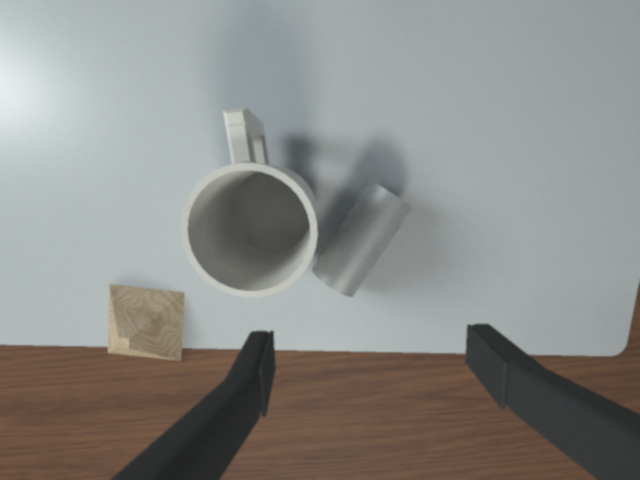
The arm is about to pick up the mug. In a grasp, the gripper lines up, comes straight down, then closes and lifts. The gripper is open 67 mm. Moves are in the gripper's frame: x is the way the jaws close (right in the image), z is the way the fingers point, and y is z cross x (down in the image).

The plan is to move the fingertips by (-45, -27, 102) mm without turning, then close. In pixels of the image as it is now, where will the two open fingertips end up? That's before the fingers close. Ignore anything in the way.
(218, 229) and (327, 226)

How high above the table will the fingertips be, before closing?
55 mm

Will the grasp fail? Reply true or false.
true
